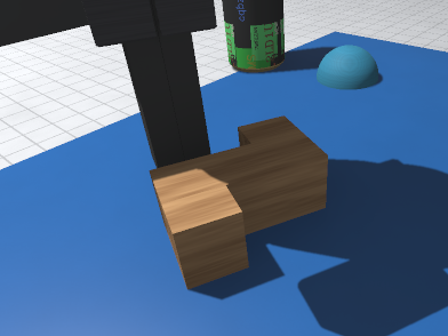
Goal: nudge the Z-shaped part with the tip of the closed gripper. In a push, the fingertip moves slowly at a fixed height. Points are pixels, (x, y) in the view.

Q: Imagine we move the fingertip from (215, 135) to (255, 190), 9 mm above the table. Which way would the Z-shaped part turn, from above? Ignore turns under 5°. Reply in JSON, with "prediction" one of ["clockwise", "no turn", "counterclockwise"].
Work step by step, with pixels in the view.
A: In the view, it goes mostly down.
The center of mass is at (242, 190). Projected to the push's height, it's at (243, 200).
The push's line passes right of the center of mass.
Pushing down, right of the center of mass, turns it clockwise.
Answer: {"prediction": "clockwise"}
